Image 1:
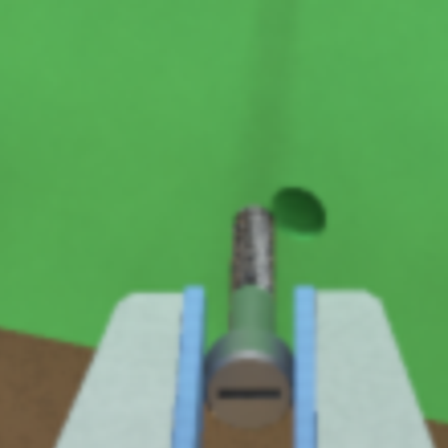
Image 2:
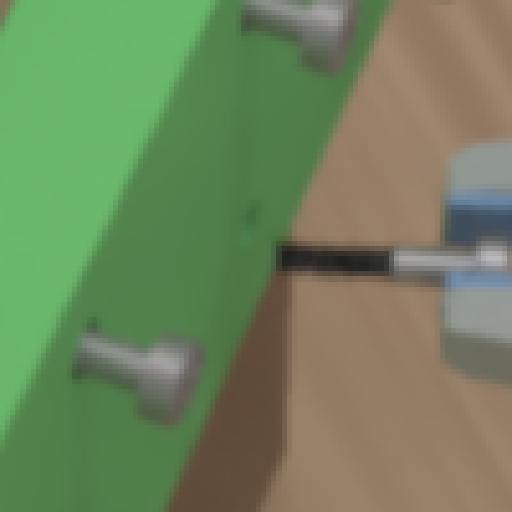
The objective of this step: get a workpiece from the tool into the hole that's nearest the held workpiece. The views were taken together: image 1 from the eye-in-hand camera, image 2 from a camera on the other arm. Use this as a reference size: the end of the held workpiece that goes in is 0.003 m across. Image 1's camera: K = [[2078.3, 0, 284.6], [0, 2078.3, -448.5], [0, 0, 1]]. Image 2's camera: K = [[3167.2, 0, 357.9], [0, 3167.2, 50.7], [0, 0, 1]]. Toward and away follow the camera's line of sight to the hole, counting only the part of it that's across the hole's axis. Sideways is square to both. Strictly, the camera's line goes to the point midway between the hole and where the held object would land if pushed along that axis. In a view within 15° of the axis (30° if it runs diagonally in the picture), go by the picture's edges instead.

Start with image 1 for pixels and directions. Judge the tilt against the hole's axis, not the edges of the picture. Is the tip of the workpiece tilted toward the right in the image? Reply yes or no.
no
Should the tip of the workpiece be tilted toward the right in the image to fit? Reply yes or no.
yes
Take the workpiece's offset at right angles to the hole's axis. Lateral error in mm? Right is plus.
-2 mm
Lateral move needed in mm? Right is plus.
2 mm
